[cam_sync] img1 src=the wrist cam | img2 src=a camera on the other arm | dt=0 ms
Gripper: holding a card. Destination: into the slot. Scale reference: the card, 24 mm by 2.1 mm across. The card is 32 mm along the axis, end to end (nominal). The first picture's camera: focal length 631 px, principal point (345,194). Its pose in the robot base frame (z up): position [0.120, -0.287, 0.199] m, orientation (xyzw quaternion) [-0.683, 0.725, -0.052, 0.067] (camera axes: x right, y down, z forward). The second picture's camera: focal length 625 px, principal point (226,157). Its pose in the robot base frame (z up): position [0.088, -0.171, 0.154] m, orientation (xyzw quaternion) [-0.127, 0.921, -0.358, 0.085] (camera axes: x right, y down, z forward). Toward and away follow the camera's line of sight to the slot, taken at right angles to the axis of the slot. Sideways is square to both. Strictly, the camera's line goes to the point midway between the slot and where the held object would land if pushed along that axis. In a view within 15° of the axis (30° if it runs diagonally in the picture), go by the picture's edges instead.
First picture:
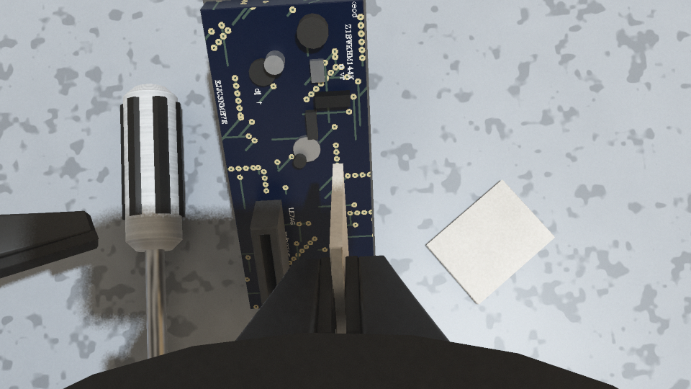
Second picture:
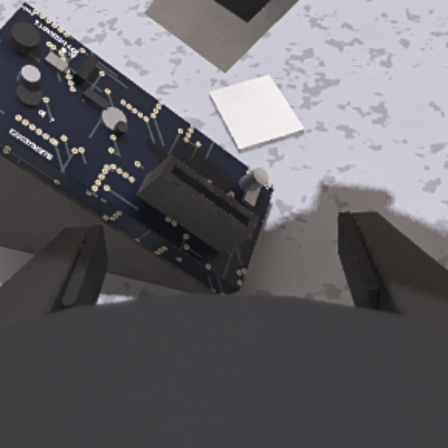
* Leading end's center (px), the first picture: (341,213)
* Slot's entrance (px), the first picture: (269,274)
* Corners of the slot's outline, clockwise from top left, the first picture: (259,235), (269,235), (279,309), (270,310)
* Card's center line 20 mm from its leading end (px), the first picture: (340,266)
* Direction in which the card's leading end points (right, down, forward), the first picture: [0.00, -0.47, 0.88]
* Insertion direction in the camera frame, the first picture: [-0.01, -0.50, 0.87]
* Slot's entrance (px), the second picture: (212,196)
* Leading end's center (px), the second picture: (186,41)
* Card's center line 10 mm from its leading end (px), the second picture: (207,17)
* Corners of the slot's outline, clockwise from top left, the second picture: (175,165), (251,218), (248,226), (172,172)
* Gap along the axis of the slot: 17.3 mm
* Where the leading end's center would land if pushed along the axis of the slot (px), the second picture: (152,77)
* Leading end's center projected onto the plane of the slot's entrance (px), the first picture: (340,175)

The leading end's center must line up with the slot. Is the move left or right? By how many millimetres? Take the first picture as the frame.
15.7 mm left

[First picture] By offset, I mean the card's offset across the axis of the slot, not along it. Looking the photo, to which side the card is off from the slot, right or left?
Right

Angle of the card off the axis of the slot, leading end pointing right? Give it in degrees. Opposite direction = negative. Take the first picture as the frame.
0.9

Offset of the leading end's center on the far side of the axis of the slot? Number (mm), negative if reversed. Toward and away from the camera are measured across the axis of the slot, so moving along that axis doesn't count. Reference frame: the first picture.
-31.1

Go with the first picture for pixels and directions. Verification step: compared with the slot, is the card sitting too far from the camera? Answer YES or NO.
NO

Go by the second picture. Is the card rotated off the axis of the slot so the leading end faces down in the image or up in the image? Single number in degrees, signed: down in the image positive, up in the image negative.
1.5
